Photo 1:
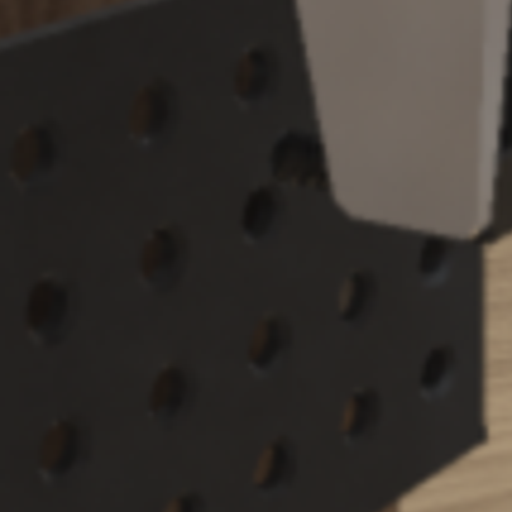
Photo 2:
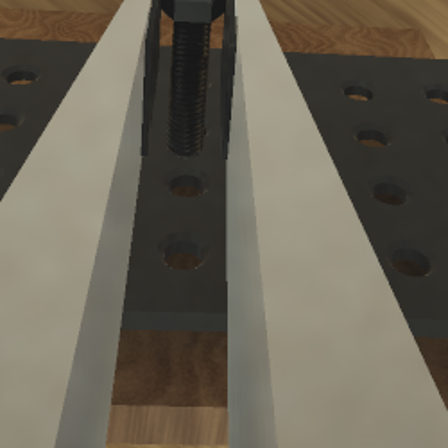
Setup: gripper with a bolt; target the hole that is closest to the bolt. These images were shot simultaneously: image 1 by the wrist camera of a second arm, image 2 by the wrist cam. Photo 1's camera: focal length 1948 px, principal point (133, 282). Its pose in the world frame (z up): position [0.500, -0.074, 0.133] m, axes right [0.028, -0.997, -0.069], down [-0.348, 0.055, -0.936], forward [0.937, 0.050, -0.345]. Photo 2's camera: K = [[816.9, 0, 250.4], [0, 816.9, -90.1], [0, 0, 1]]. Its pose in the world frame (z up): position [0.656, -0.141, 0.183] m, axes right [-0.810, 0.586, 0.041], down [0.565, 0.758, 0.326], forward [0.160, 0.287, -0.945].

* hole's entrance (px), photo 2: (183, 250)
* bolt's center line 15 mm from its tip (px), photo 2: (189, 66)
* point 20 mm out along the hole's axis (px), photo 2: (190, 147)
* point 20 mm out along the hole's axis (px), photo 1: (292, 138)

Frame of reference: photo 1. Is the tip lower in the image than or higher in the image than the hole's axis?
lower

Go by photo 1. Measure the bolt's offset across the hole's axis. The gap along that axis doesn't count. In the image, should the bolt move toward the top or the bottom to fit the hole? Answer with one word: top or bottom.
top
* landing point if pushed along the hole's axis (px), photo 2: (179, 239)
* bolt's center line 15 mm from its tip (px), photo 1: (396, 175)
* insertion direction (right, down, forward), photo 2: [-0.08, 0.94, 0.32]
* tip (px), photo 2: (184, 148)
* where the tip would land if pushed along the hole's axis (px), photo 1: (161, 133)
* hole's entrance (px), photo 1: (155, 115)
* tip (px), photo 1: (284, 155)

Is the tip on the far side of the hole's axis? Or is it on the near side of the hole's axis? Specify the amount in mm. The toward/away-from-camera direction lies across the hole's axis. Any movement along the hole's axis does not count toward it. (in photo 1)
2 mm to the far side

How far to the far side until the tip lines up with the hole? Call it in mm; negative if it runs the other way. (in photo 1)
-2
